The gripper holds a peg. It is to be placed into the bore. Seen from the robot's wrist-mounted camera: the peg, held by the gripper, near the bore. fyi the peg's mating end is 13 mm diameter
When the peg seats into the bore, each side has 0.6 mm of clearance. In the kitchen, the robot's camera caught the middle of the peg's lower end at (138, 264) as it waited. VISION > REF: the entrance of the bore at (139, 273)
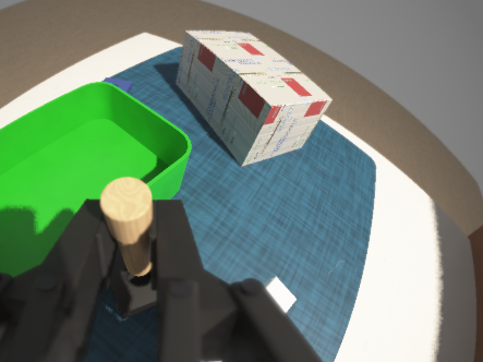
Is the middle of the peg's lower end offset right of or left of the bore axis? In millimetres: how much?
Left, 0.8 mm
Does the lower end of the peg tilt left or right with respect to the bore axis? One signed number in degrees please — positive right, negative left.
+5
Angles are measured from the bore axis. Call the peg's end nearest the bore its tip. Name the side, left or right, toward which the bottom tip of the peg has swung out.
right
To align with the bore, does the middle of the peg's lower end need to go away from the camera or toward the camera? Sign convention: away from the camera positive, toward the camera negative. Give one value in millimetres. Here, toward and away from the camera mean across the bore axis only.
-0.3
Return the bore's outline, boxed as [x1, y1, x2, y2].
[126, 261, 151, 285]
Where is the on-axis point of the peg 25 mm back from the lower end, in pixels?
(134, 246)
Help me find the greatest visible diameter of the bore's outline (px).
25 px
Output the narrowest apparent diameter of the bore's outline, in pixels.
23 px
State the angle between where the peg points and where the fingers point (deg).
56°
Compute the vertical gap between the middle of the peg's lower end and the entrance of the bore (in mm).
15.9 mm
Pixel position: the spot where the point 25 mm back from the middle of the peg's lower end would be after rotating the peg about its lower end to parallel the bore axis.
(140, 246)
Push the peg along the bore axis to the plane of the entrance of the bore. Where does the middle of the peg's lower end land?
(137, 272)
